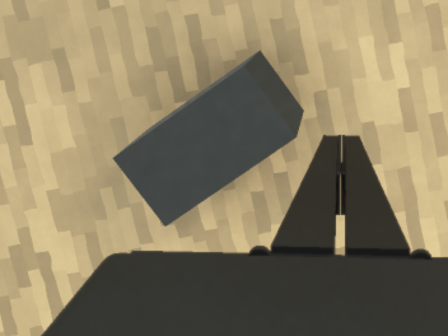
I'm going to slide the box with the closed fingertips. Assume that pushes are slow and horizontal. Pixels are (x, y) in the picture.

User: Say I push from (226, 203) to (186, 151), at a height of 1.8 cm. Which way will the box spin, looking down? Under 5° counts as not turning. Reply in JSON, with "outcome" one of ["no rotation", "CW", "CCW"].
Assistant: {"outcome": "CW"}
